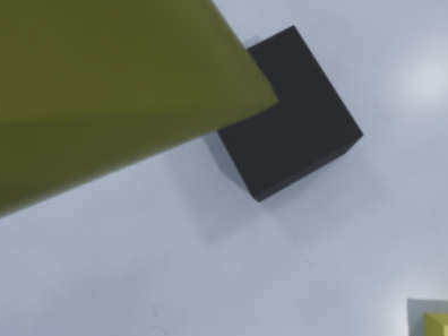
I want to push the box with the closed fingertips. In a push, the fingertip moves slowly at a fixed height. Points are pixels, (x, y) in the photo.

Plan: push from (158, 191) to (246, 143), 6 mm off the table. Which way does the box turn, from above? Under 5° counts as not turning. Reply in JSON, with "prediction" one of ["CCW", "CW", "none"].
{"prediction": "none"}
